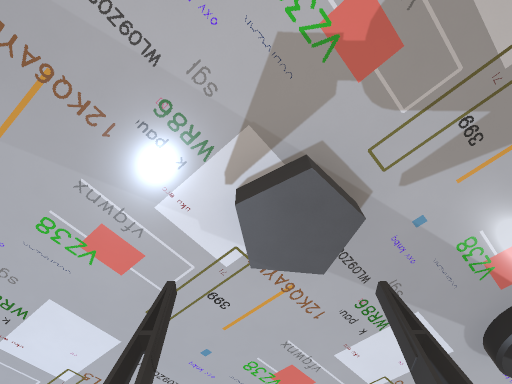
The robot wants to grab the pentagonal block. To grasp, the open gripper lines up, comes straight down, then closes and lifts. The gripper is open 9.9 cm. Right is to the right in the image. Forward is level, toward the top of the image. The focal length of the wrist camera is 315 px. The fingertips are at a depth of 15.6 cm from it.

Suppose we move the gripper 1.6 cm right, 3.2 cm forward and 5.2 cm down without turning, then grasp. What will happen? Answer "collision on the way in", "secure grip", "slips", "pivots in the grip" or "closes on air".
slips

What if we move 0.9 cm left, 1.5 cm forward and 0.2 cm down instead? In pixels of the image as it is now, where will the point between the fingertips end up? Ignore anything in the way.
[258, 260]

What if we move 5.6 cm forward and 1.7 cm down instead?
[278, 169]

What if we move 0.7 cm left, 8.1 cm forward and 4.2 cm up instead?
[272, 172]
